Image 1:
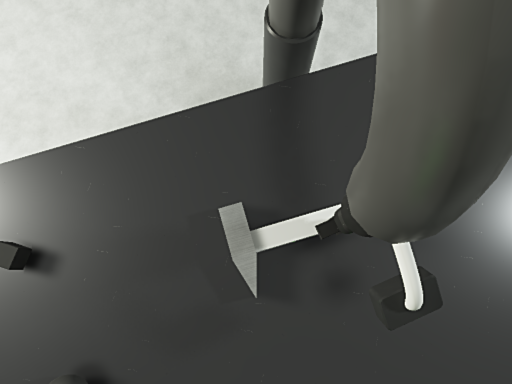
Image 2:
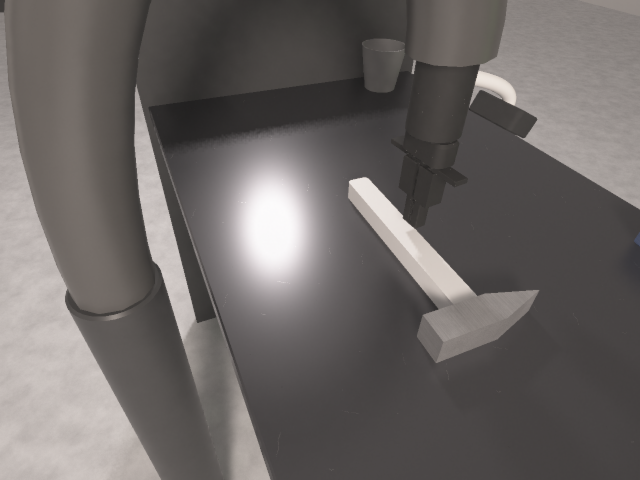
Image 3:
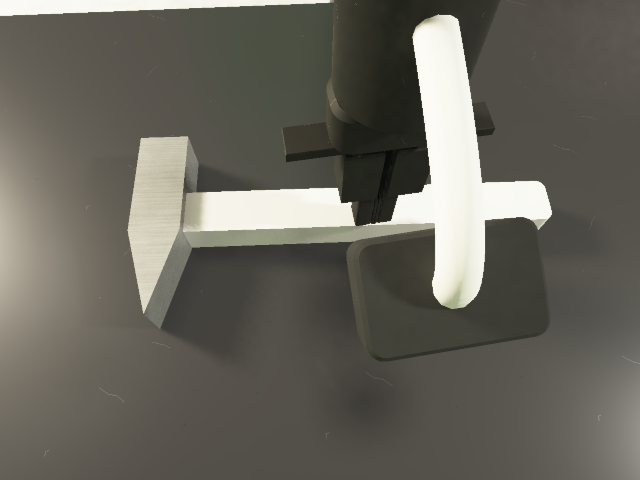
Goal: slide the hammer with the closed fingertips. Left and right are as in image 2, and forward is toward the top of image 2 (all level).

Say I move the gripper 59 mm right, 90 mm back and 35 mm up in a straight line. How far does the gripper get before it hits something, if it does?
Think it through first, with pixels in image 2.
Path of the gripper's tip: (413, 222) to (499, 254)
Height above the table: 33 mm to 68 mm
Nothing is in the way.
Answer: All the way
